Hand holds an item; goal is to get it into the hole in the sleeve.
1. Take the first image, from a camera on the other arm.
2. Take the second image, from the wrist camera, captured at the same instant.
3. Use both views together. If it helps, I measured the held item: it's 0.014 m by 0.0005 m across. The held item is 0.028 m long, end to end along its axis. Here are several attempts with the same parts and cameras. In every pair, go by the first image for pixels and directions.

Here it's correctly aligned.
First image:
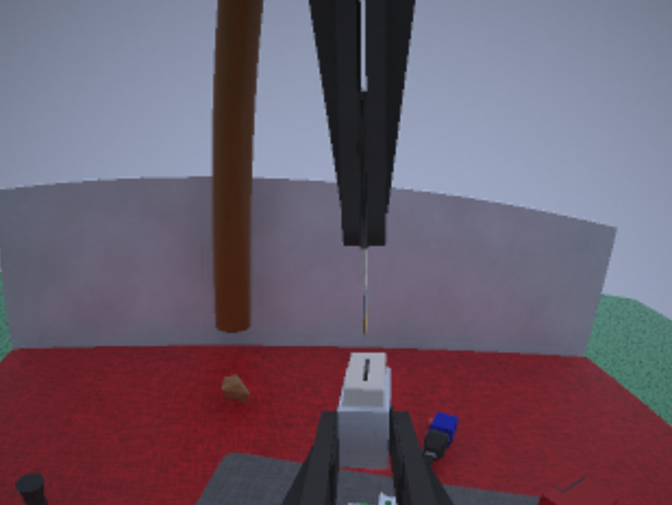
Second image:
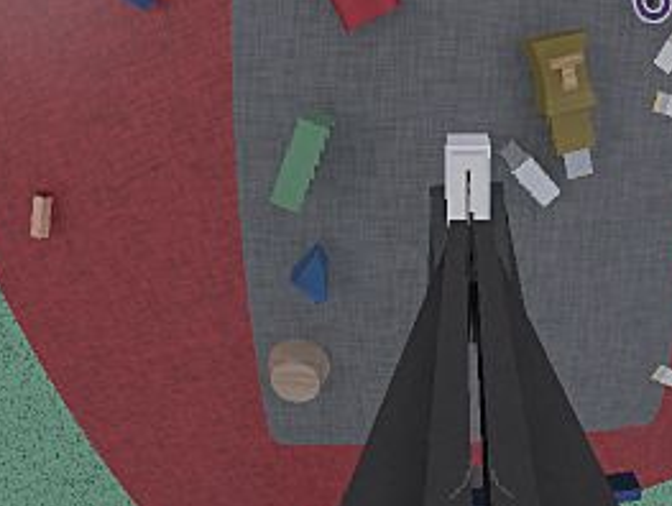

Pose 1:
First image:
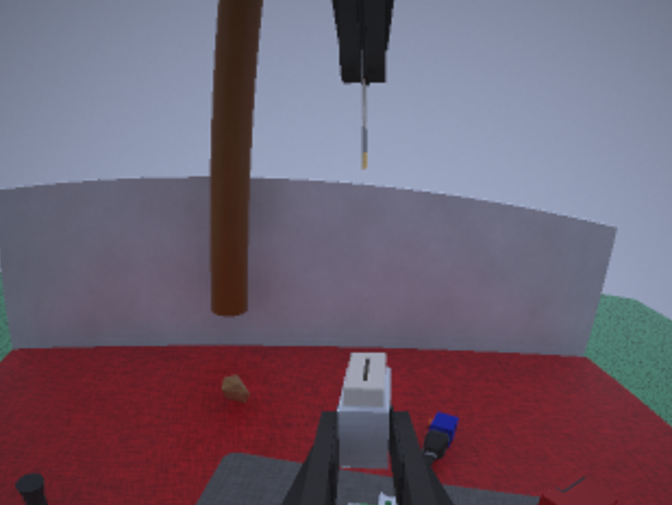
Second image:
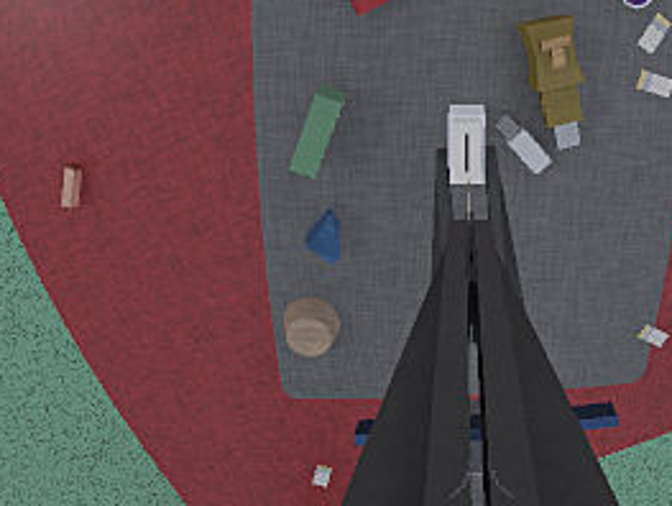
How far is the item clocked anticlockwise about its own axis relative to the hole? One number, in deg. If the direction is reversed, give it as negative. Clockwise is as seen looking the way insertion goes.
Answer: 0
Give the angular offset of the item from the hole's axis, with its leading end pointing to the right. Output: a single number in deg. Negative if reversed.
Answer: 0
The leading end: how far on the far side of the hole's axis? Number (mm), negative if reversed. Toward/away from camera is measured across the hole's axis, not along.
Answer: 0.3
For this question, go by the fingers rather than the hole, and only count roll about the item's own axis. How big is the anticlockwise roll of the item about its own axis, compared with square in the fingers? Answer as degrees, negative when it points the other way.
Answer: 0

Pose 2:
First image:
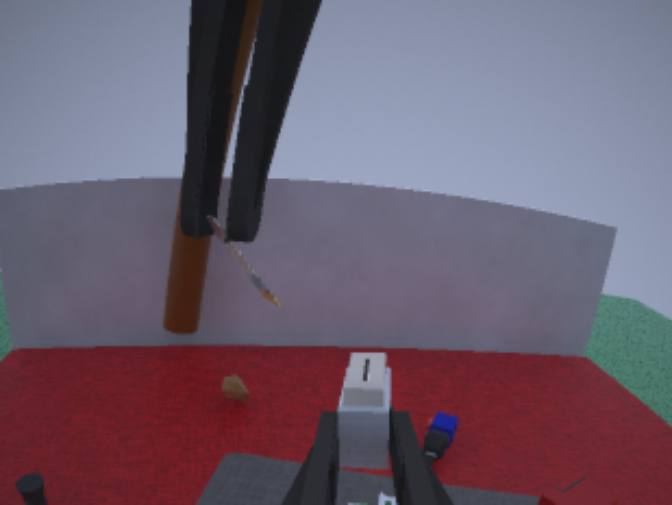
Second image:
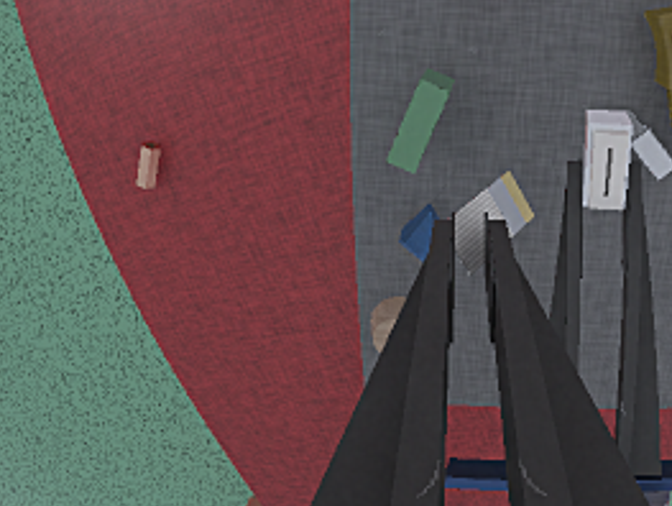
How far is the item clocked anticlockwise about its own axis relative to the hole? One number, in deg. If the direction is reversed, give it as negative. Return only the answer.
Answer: 32
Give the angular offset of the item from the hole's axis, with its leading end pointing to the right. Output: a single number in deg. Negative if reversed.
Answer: 30
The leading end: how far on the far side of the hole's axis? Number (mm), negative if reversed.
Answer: 3.2
